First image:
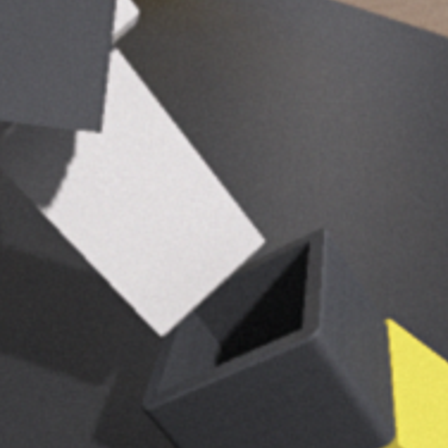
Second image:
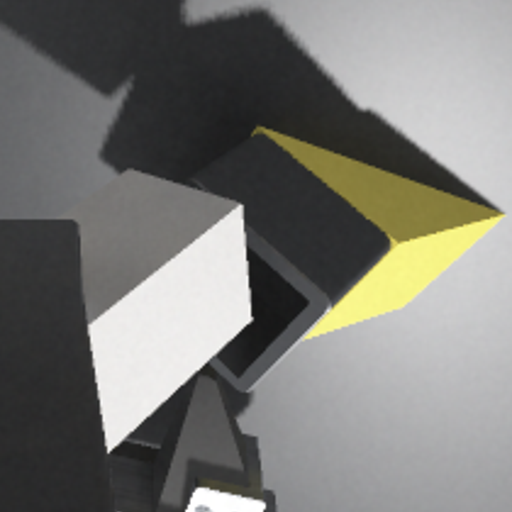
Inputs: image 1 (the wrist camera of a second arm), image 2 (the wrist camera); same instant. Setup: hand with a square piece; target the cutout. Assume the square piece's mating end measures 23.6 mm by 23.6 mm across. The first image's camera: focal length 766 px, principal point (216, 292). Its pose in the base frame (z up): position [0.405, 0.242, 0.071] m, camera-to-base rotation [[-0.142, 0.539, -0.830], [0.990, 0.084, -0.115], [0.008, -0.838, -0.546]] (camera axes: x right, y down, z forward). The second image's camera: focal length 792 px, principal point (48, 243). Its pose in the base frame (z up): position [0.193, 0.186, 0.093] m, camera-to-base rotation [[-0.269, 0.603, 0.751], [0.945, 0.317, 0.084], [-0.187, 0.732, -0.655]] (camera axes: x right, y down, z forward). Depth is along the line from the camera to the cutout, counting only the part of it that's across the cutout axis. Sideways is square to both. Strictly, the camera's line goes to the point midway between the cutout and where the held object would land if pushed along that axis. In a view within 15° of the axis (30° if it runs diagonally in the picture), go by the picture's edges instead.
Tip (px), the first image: (192, 270)
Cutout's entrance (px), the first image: (237, 313)
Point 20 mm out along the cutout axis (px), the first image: (168, 220)
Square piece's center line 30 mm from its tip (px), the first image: (84, 145)
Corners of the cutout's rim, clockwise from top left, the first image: (186, 300), (310, 240), (302, 329), (156, 392)
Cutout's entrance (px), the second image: (216, 291)
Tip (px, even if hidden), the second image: (193, 240)
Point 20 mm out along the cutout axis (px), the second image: (150, 346)
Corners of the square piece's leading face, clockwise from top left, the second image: (137, 171), (240, 204), (250, 311), (153, 270)
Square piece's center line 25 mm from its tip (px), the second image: (93, 320)
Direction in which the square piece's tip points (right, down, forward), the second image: [0.72, -0.50, 0.48]
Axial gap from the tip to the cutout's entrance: 5.9 mm
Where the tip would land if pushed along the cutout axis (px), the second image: (212, 226)
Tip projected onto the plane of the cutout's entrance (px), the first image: (210, 294)
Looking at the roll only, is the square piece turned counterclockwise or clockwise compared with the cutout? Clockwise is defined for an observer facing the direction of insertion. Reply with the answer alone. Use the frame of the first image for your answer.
Counterclockwise
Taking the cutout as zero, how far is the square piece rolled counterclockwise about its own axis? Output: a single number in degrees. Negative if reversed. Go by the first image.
32
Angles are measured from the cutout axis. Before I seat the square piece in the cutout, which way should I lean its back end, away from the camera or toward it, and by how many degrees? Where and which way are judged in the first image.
Away from the camera, by 7 degrees.
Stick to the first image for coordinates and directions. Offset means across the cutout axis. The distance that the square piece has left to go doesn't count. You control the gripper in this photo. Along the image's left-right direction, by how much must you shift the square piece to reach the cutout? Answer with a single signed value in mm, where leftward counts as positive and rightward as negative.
-1.9 mm
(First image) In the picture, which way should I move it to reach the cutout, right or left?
right
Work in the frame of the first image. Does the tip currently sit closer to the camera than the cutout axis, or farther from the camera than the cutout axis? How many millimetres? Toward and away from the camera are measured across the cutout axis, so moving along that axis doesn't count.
Farther, 13.4 mm
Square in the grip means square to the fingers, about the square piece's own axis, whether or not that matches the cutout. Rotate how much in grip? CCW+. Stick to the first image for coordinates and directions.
-9°
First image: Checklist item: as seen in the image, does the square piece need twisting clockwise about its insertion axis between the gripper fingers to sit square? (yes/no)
Yes
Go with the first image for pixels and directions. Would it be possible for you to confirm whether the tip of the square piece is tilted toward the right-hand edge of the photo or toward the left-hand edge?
It is tilted toward the right-hand edge.
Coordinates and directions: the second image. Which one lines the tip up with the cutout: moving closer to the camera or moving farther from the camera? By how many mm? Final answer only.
Farther, 9.6 mm
